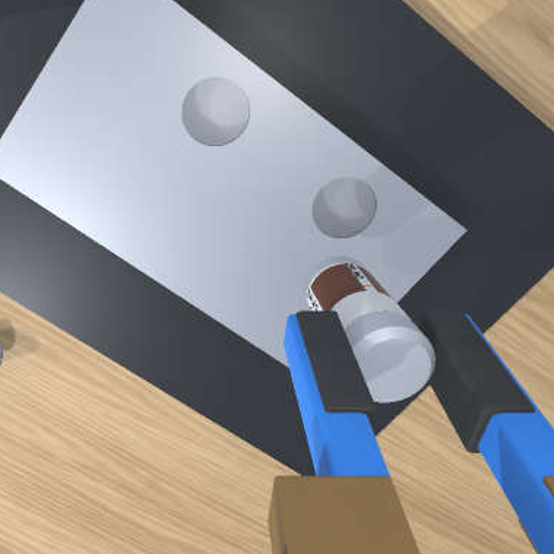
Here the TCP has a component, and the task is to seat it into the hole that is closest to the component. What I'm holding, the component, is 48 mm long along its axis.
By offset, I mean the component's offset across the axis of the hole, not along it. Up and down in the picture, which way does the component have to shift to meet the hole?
Up
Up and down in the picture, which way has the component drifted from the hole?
Down
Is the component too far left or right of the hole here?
left
